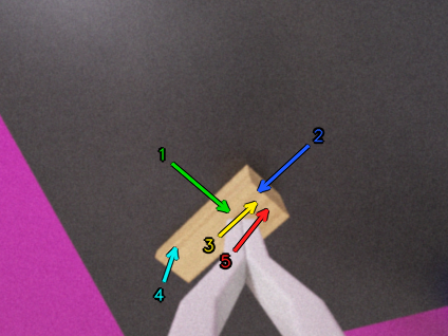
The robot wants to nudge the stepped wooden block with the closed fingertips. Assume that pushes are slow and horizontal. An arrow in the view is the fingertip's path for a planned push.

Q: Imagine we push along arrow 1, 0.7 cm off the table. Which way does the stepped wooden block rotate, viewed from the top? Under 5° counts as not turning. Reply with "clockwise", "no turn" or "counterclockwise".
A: no turn
